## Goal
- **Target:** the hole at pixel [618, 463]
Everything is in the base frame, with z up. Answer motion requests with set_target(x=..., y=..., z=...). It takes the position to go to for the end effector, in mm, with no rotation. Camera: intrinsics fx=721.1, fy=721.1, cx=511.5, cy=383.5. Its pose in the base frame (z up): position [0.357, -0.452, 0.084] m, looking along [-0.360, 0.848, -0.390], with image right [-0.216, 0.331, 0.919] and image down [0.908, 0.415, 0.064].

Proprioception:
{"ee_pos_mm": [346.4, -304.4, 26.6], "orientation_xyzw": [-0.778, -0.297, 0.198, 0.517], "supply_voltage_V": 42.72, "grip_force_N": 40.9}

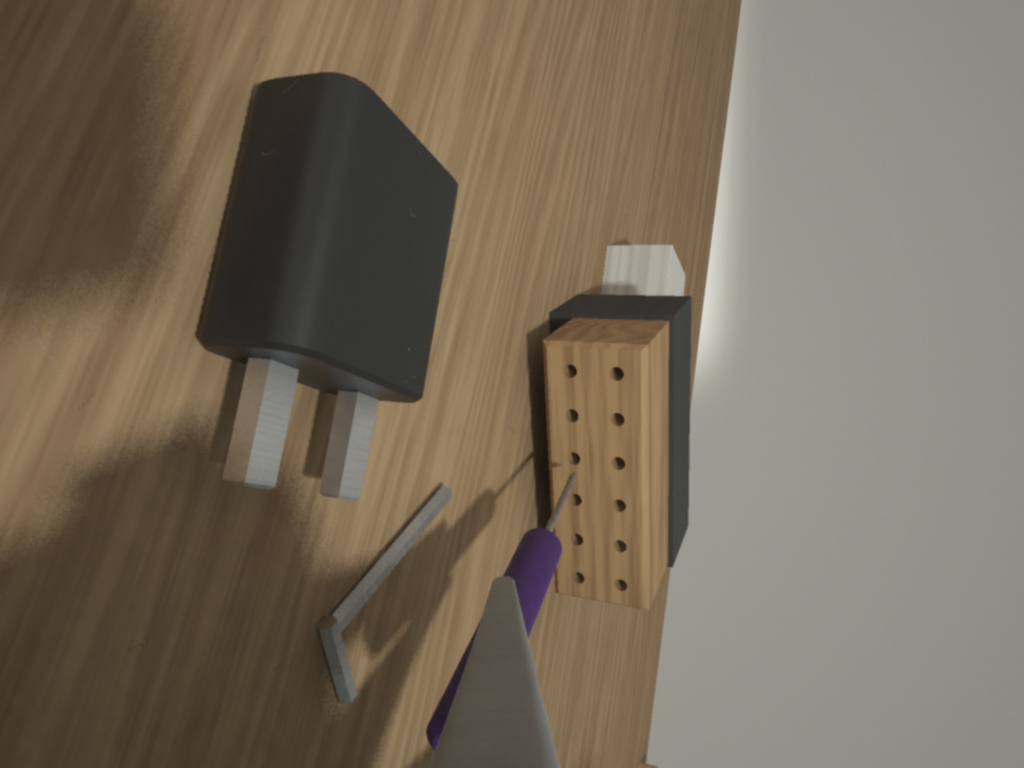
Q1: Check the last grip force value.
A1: 40.9 N
